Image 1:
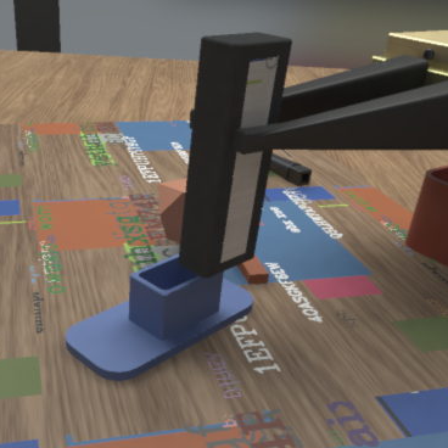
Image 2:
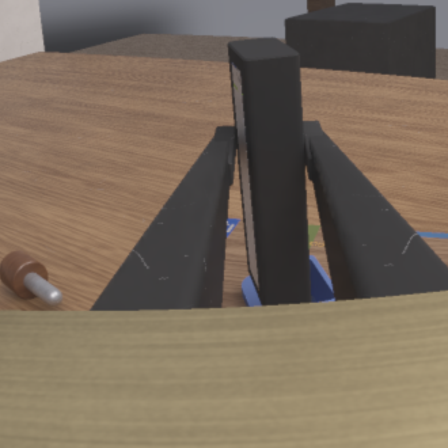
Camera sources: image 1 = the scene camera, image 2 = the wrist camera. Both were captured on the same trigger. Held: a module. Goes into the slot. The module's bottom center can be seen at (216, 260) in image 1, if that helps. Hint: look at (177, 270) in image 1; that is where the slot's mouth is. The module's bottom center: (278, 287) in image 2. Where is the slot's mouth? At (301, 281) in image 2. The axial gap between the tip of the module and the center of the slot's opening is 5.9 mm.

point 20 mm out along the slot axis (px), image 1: (181, 226)
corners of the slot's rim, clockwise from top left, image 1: (135, 274), (189, 252), (218, 266), (164, 291)
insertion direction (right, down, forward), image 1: [-0.04, 0.85, 0.52]
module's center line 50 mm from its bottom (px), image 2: (268, 152)
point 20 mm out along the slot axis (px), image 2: (299, 233)
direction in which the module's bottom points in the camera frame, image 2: [0.06, 0.94, 0.33]
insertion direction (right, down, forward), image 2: [0.05, 0.95, 0.31]
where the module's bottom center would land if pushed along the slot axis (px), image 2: (279, 301)
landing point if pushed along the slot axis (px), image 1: (215, 273)
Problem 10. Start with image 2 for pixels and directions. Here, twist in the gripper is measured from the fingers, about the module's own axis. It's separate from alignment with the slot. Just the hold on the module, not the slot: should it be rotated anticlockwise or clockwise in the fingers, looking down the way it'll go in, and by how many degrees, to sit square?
Clockwise, 12.0°
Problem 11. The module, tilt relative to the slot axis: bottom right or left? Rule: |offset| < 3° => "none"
none
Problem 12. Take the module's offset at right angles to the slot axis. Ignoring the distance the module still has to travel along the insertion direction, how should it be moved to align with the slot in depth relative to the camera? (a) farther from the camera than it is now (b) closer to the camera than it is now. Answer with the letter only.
a
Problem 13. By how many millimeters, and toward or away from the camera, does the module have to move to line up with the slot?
12.7 mm away from the camera.
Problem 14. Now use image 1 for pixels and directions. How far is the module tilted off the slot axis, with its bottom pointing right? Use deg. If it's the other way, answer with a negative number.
-1.3
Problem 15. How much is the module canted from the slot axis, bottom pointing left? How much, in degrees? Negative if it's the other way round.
1.3
